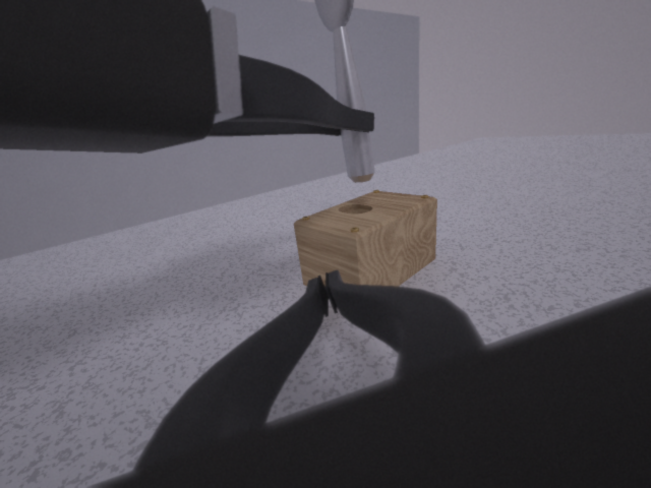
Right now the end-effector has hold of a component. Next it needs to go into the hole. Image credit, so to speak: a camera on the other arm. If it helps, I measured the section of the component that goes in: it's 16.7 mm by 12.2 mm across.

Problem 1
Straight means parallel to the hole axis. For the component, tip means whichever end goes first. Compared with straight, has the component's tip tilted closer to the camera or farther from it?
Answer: Closer to the camera.
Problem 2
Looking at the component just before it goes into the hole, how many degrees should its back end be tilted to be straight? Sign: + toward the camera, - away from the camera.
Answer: +4°
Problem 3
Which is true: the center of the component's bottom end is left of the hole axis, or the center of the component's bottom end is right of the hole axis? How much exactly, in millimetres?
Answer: Right, 5.2 mm
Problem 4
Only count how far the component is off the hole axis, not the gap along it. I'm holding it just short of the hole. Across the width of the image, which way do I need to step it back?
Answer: To the left.
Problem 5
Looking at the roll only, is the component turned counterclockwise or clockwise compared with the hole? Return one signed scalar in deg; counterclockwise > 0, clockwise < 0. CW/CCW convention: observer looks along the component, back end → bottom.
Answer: 0
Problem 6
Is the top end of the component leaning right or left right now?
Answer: Left
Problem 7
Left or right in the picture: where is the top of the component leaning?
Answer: Left
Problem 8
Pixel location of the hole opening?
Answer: (355, 208)
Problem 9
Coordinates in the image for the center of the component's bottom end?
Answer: (362, 181)
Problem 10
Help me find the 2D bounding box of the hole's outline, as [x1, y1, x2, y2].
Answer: [338, 204, 372, 213]
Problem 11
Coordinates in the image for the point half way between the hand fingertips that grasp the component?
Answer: (356, 125)
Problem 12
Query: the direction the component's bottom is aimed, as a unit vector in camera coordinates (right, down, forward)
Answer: [0.18, 0.93, 0.31]
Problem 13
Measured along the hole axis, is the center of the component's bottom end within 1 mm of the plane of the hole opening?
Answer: No
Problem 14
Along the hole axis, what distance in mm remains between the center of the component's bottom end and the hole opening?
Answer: 17.3 mm
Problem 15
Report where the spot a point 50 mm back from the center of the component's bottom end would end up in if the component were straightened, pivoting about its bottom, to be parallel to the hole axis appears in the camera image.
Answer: (355, 83)
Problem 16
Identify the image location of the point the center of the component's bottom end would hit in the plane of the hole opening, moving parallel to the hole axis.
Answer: (364, 210)
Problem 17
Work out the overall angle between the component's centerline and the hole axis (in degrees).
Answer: 6°
